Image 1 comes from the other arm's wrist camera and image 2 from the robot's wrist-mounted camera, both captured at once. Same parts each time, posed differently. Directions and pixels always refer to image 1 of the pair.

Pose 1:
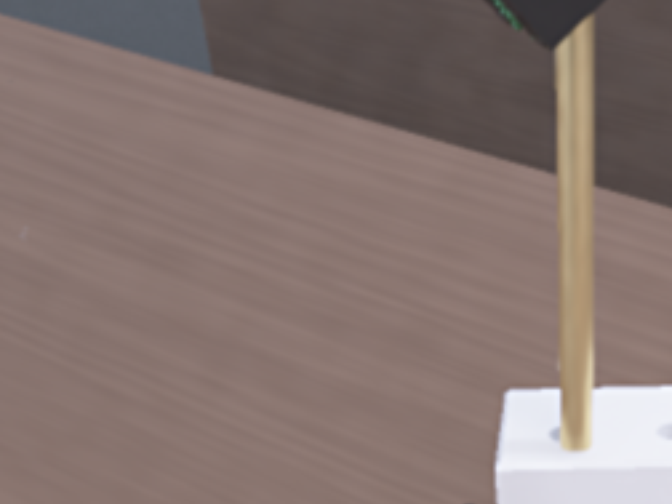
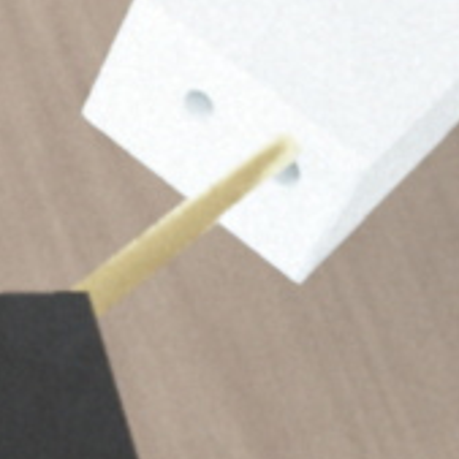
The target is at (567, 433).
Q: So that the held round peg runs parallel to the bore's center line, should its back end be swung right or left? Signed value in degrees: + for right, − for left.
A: -2
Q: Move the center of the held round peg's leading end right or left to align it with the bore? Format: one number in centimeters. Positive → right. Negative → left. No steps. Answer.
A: -0.10
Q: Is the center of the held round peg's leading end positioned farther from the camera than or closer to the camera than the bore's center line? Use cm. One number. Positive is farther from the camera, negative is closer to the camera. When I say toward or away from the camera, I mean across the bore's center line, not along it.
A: -0.38
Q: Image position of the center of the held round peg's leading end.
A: (576, 445)
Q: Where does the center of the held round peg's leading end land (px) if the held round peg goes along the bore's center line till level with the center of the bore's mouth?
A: (576, 446)

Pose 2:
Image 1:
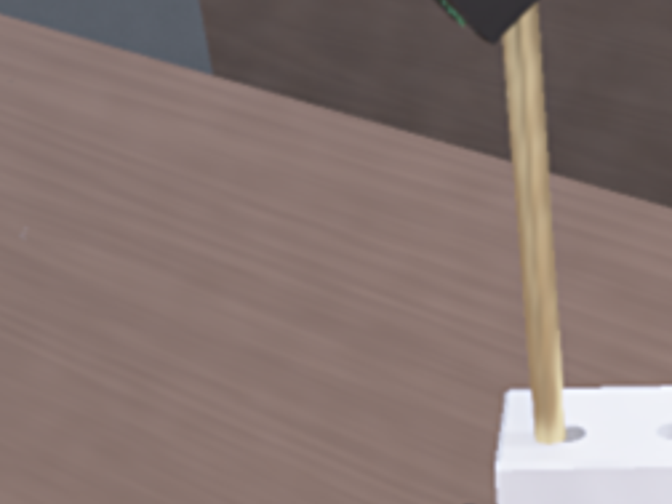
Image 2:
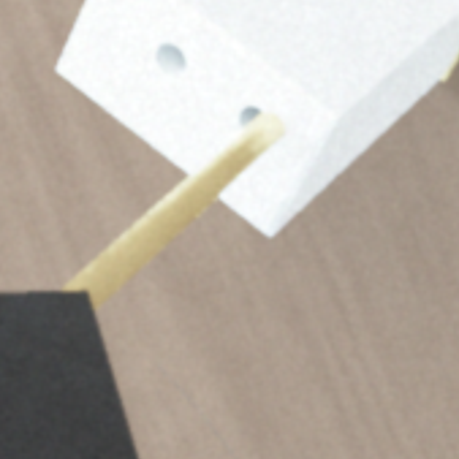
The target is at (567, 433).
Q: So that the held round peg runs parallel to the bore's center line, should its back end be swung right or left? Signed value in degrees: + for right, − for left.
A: 1
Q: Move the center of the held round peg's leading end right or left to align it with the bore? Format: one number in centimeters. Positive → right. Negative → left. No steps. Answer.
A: 0.22
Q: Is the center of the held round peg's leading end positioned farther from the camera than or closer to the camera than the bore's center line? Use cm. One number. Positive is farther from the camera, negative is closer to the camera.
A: -0.13
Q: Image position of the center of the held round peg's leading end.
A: (550, 437)
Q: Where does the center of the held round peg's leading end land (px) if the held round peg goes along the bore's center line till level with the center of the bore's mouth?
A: (550, 439)

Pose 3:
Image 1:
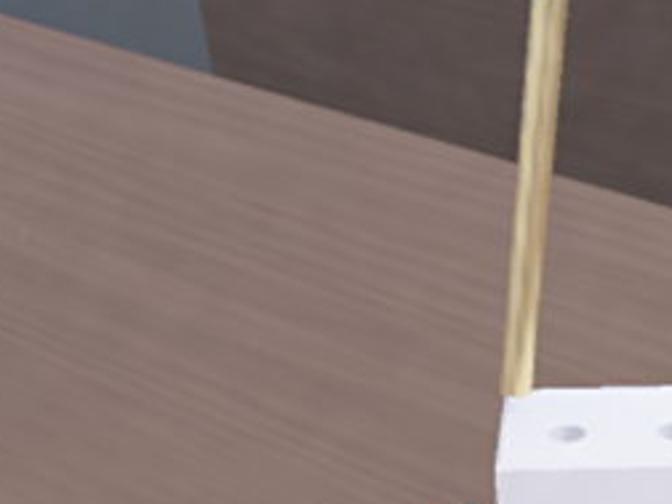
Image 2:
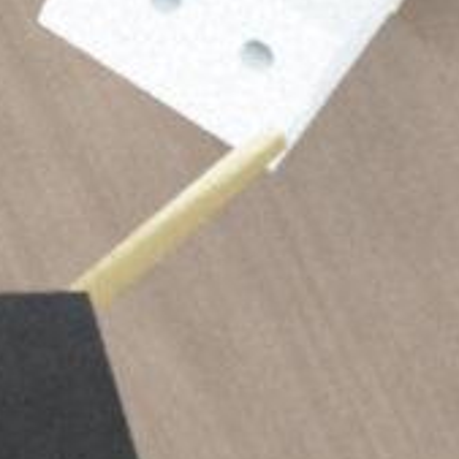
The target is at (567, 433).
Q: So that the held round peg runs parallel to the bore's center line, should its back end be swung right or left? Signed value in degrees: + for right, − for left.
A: -8
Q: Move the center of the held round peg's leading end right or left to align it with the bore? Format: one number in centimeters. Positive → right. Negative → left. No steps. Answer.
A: 0.65
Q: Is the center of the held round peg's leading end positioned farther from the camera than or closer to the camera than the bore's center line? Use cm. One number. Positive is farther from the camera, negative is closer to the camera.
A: 0.81
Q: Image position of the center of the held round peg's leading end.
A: (514, 391)
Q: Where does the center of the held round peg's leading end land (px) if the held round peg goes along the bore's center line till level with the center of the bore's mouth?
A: (515, 408)
